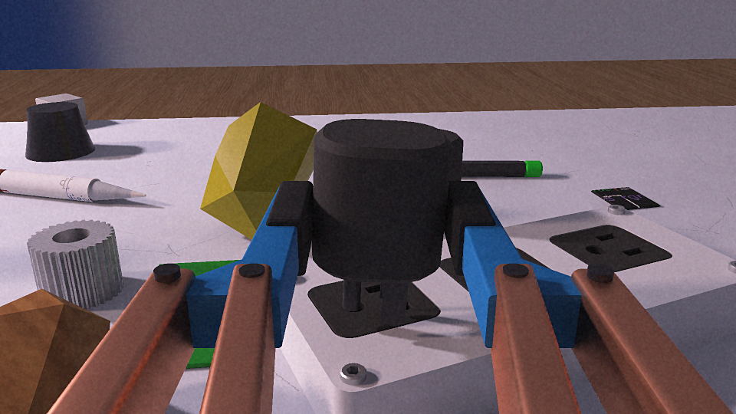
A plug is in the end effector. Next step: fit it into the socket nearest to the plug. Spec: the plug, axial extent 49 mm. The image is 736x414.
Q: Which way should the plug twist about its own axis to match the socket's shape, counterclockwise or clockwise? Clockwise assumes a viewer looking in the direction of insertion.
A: Counterclockwise

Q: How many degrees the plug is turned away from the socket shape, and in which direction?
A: 24° clockwise

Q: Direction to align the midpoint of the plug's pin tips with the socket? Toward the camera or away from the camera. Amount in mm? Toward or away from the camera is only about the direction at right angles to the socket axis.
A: Away, 11.9 mm

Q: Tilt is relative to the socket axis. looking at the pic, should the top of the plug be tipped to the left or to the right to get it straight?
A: left

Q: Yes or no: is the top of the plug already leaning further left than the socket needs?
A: no
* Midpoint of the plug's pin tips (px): (372, 309)
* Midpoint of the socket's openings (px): (372, 301)
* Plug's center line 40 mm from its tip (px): (381, 169)
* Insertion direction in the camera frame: [0.00, 0.93, 0.38]
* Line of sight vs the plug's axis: 58°
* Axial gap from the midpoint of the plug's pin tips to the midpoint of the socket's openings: 4.7 mm
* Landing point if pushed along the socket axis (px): (372, 323)
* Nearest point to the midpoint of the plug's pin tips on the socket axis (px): (372, 287)
